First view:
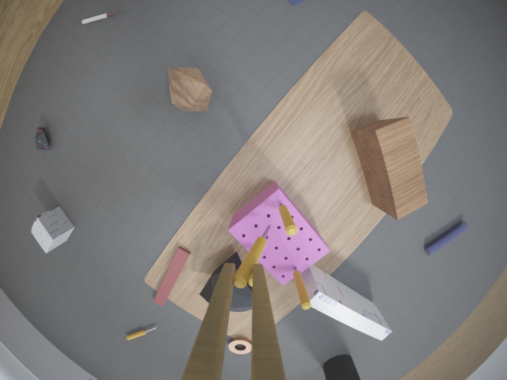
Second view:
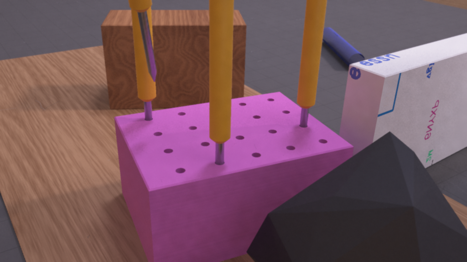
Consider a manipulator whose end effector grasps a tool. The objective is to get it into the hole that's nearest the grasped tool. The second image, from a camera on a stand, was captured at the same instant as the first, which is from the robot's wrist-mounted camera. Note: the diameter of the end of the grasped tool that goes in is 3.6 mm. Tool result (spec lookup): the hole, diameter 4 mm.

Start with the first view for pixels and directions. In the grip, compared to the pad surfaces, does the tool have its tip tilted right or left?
right

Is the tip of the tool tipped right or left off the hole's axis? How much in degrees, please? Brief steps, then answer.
Tip at x=270, y=224
50 mm back along its center line: x=256, y=249
If it were straight, that would be at x=274, y=249
The difference has a component of 17.6 px left
At about 1.4 px/mm, that's 17.6 / 1.4 = 12.6 mm
Its back end leans asin(12.6 / 50) = 15° that way, so its tip points right
=> right, 15°
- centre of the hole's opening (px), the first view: x=268, y=215
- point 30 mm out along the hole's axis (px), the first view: x=270, y=226
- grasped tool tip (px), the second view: x=154, y=81
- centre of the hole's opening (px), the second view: x=157, y=133
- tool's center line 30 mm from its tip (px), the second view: x=143, y=19
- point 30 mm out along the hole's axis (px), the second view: x=154, y=72
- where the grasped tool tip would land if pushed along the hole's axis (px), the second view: x=157, y=133
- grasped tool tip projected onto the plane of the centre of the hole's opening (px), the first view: x=268, y=215
